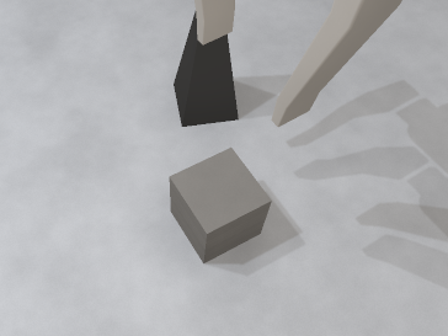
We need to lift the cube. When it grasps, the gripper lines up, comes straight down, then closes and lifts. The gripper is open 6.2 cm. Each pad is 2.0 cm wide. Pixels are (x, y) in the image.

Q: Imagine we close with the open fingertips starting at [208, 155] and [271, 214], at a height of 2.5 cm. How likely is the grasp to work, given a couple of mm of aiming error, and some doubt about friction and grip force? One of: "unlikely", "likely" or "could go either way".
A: could go either way
